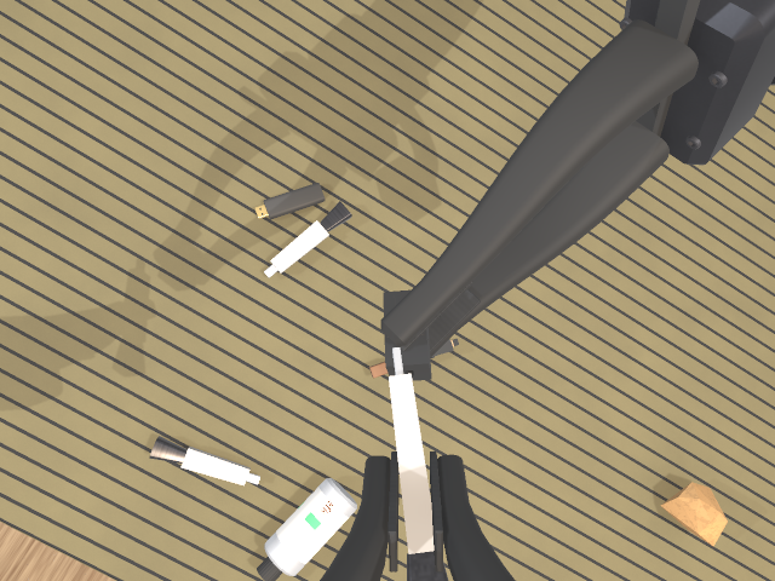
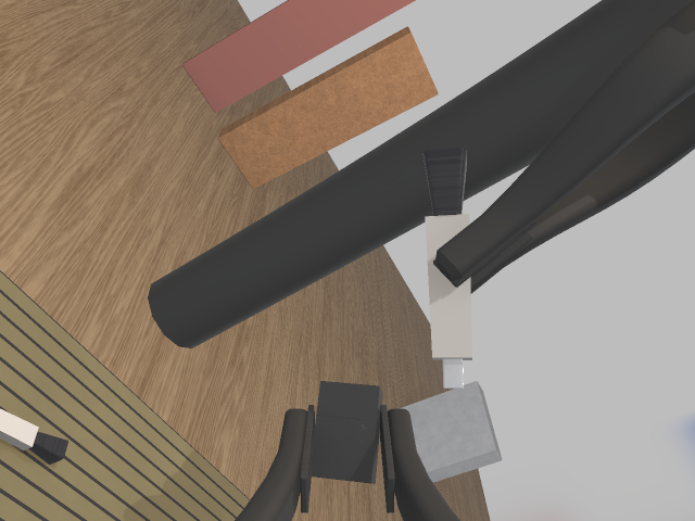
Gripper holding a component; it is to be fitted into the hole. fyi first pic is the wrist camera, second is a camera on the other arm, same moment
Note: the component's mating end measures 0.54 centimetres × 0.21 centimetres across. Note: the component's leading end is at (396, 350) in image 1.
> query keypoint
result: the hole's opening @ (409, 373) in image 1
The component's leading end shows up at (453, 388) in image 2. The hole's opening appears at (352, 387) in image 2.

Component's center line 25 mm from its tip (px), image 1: (409, 447)
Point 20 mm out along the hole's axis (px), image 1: (412, 439)
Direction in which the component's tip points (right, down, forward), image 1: [-0.12, -0.92, 0.36]
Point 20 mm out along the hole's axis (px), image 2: (359, 317)
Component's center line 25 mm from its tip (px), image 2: (450, 298)
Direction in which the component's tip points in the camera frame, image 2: [-0.02, 0.96, -0.29]
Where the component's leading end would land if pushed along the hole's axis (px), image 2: (453, 396)
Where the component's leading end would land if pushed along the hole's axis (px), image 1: (395, 342)

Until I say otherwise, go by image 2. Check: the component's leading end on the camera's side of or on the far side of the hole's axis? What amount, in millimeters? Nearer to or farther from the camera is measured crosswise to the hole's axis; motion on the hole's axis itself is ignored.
0.2 mm to the camera's side

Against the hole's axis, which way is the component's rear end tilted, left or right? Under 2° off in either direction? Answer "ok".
Left

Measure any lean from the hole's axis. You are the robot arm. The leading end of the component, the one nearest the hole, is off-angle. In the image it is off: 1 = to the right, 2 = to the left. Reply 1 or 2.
1

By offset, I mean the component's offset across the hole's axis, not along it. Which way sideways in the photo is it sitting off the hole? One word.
right

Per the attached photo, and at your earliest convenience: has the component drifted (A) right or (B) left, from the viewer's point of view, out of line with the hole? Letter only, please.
A

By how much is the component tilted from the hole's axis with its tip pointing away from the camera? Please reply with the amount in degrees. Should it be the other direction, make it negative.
5

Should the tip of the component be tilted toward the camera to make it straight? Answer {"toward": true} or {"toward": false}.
{"toward": true}
